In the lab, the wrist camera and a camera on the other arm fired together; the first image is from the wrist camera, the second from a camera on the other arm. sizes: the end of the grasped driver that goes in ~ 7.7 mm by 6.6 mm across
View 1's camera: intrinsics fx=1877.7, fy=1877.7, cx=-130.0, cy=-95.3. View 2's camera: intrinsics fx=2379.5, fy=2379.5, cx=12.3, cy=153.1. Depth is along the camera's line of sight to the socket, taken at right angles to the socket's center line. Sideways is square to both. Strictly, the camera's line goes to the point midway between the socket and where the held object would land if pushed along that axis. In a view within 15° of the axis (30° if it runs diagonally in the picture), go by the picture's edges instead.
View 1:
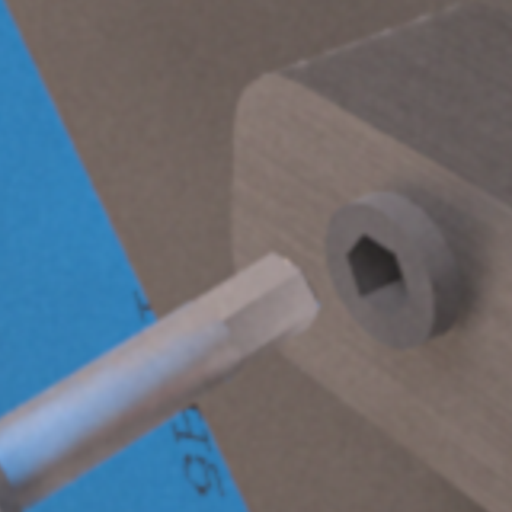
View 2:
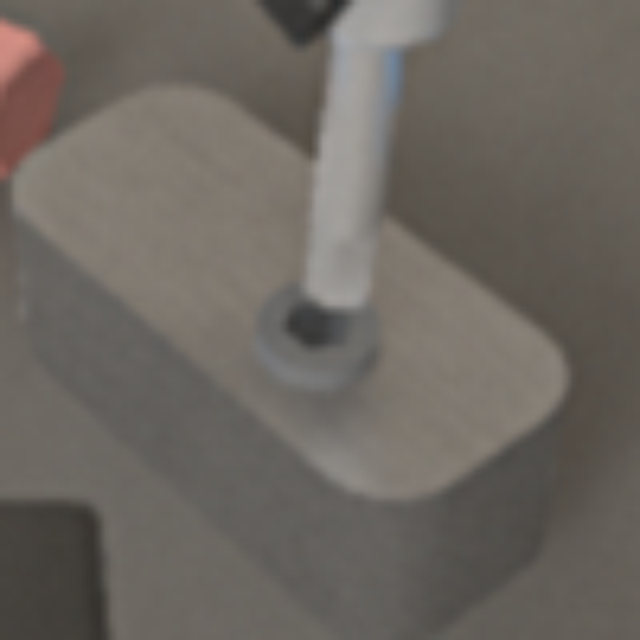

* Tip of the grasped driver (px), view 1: (294, 287)
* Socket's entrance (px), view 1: (377, 276)
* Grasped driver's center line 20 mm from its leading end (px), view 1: (126, 393)
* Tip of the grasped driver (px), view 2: (337, 291)
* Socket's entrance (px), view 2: (318, 323)
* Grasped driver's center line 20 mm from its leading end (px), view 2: (356, 145)
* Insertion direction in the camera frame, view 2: [0.07, 0.74, 0.67]
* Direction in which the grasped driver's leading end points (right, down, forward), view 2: [-0.02, 0.81, 0.59]
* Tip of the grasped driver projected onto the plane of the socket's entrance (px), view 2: (335, 338)
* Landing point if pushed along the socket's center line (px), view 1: (355, 260)
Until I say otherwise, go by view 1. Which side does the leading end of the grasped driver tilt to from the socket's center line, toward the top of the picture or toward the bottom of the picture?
Up
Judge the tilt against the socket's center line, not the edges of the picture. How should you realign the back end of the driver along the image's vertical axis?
Tilt it up
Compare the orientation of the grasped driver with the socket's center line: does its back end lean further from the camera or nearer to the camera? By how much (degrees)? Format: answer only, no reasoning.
4.5 degrees further
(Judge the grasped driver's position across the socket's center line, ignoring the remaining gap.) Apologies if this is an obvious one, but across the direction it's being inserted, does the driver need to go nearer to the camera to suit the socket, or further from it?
nearer
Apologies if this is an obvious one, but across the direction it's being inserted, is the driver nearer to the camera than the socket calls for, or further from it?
further
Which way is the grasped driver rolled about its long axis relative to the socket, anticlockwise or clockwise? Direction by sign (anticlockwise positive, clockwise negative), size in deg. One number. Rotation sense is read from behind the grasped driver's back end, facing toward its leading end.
1.9
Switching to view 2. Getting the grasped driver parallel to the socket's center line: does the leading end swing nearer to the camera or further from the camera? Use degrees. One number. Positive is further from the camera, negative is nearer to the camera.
7.1
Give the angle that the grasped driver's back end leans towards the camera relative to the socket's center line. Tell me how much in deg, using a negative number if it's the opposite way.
-7.1
